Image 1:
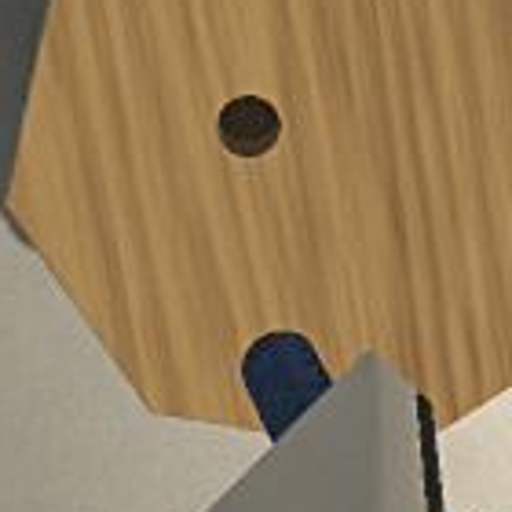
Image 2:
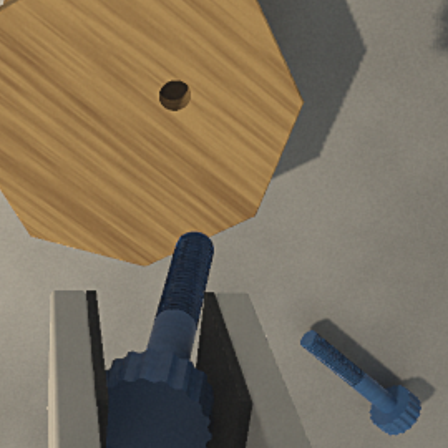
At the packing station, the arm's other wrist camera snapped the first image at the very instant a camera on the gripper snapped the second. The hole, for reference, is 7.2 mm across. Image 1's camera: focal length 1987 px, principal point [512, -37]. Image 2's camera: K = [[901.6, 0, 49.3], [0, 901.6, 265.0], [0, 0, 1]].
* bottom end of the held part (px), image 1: [277, 364]
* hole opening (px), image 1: [248, 126]
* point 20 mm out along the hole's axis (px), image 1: [251, 173]
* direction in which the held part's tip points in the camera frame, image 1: [-0.33, -0.24, 0.91]
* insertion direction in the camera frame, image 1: [-0.14, -0.16, 0.98]
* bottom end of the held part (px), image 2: [195, 247]
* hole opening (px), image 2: [175, 95]
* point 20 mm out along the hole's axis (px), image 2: [181, 127]
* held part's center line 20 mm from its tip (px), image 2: [176, 321]
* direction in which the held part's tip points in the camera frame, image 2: [0.26, -0.53, 0.81]
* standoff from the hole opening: 7.2 cm
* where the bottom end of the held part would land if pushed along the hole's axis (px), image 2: [168, 95]
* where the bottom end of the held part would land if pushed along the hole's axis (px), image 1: [258, 134]
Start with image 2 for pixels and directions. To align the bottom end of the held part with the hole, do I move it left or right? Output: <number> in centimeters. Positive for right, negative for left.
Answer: 0.1
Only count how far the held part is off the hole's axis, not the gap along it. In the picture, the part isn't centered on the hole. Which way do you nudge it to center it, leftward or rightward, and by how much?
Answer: Rightward, 1 mm
